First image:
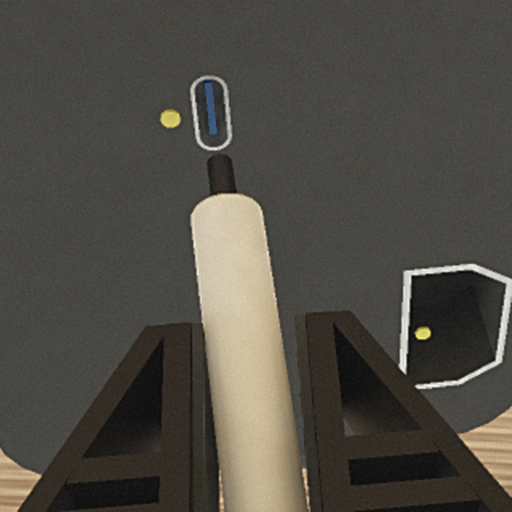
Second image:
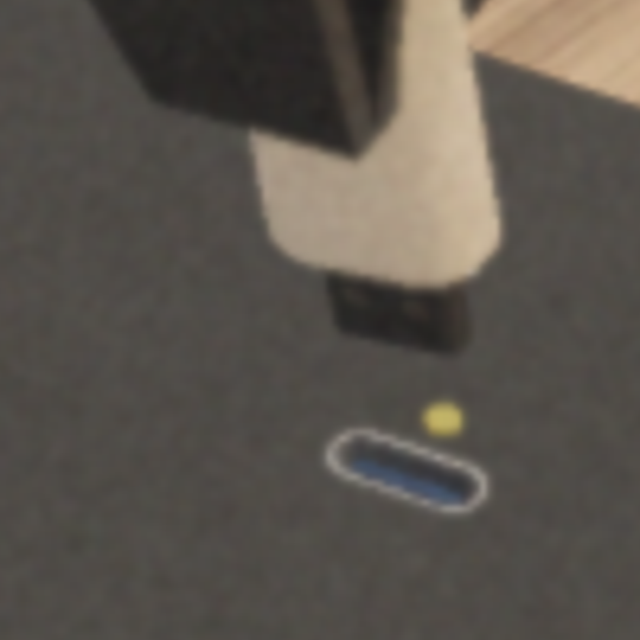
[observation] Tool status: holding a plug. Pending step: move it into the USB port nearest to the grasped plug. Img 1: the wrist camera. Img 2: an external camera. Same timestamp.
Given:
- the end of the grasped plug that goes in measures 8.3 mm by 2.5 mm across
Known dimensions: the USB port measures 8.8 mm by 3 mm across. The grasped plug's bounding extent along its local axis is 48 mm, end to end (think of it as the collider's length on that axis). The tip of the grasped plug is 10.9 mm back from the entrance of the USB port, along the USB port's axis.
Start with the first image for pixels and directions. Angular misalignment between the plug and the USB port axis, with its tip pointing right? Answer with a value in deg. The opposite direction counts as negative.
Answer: 0
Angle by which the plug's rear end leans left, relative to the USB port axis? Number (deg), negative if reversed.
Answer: 0
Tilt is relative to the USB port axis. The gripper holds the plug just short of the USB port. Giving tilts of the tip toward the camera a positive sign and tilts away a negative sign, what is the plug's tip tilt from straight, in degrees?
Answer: +8°
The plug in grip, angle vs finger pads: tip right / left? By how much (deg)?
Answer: 4° left
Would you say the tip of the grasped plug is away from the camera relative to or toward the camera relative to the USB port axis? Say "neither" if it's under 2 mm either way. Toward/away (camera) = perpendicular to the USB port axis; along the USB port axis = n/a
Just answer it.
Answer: neither
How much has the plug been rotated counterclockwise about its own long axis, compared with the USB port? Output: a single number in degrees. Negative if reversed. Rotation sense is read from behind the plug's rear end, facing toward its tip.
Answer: +2
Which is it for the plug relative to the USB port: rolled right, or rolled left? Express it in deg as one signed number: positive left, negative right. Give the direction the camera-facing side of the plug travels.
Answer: +2
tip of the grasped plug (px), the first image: (221, 180)
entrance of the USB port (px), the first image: (211, 113)
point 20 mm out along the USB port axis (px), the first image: (228, 242)
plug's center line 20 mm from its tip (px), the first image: (244, 345)
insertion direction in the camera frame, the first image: [-0.17, -0.76, 0.63]
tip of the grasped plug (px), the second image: (404, 334)
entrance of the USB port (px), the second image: (407, 471)
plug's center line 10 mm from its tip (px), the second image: (378, 195)
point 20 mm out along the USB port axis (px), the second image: (404, 212)
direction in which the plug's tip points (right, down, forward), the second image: [0.07, 0.81, 0.58]
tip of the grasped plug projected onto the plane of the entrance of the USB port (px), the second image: (405, 473)
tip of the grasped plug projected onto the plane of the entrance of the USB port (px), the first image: (213, 113)
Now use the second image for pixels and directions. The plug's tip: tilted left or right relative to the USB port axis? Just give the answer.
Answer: right
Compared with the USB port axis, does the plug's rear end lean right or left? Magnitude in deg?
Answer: 8° left
